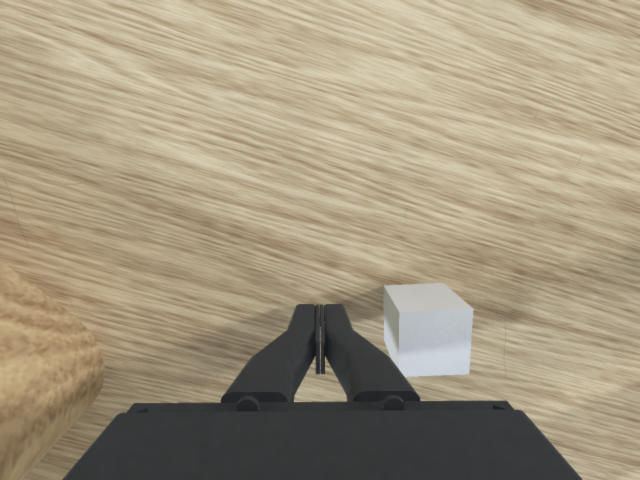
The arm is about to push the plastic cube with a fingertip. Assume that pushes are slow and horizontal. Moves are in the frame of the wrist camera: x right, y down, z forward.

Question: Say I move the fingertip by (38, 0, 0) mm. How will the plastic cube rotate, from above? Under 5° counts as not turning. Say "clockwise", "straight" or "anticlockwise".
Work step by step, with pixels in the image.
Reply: The push goes from (319, 317) to (402, 316).
In the image, it goes mostly right.
The center of mass is at (422, 326). Projected to the push's height, it's at (416, 316).
The push's line passes through the center of mass.
Pushing right, through the center of mass, slides it with almost no turn.
Answer: straight
